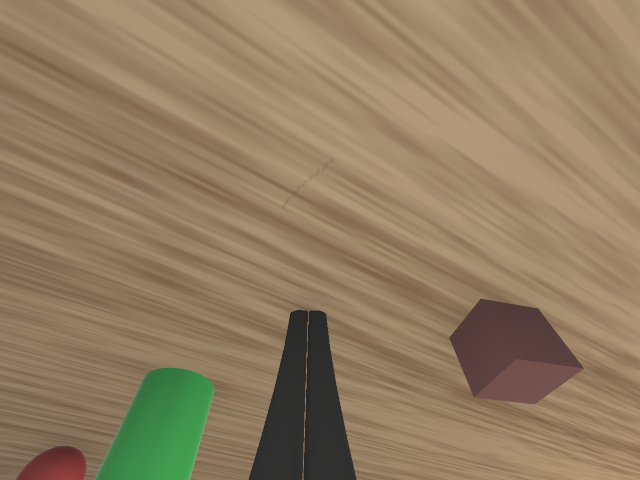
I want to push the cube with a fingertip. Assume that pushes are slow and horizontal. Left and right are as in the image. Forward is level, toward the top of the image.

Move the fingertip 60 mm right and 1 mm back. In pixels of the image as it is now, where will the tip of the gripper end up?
(486, 319)

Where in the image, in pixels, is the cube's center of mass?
(507, 351)

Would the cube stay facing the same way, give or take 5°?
No.
